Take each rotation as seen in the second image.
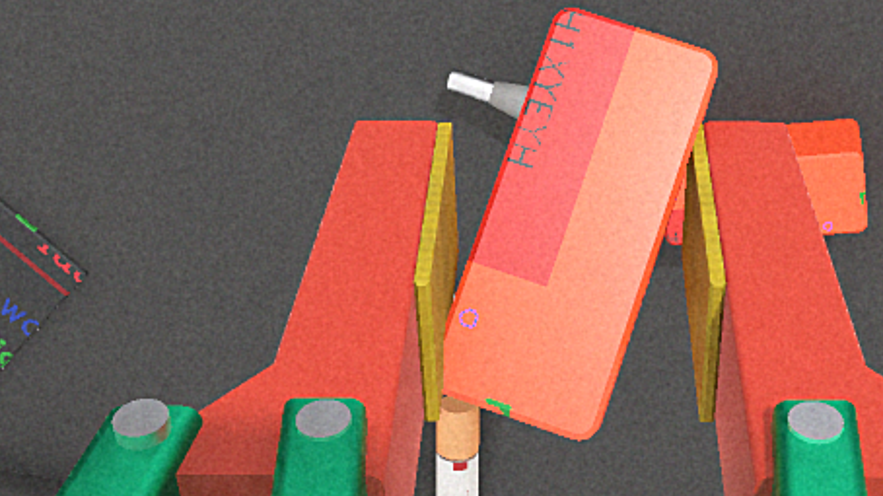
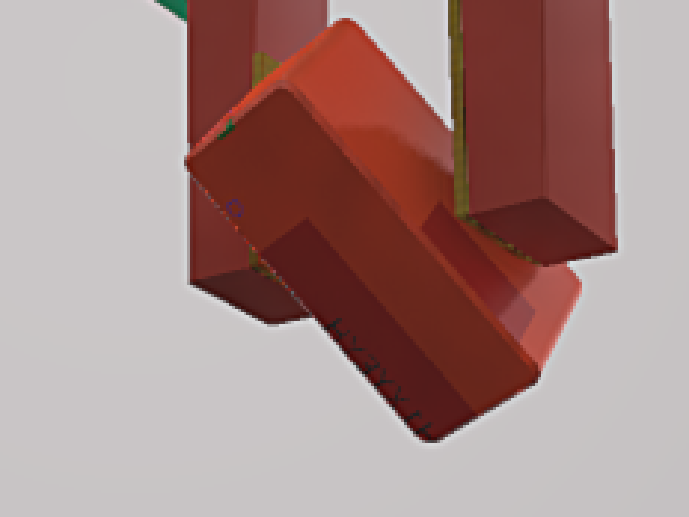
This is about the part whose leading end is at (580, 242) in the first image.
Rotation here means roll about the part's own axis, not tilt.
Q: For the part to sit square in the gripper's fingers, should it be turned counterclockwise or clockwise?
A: clockwise
